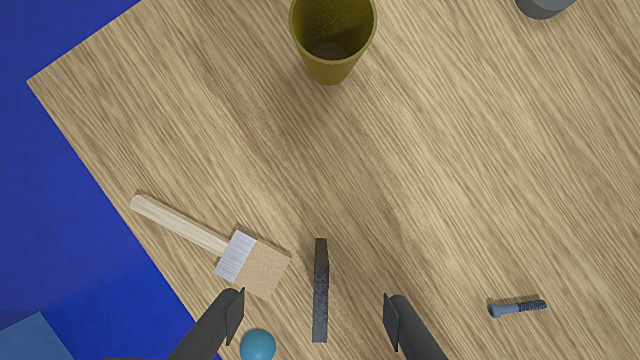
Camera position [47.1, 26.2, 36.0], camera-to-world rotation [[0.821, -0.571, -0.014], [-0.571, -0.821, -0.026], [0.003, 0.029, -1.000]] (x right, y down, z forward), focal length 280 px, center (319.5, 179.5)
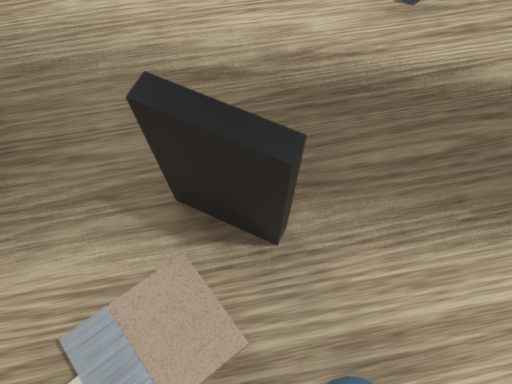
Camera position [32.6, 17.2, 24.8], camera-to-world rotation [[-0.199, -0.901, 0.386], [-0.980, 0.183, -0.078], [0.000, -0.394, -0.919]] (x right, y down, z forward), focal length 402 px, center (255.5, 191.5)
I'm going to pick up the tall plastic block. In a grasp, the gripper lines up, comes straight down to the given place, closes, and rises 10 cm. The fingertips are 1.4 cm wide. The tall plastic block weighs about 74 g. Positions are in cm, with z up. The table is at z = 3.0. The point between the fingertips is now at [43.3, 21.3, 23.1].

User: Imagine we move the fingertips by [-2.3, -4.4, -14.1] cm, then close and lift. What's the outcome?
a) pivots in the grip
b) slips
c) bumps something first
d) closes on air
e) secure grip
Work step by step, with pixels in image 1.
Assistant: Open fingertips: [289, 284] and [356, 287]
Their height above the table: 6.0 cm
Way in: clear.
The fingers overlap it by 3.9 cm from their tips.
Width at the pads: 1.3 cm
Once gripped, the pads press on it head-on.
Weight: about 74 g
Center of mass: [320, 281], 0.0 cm horizontally from the middle of where it's gripped
The pads can hold that.
Answer: e
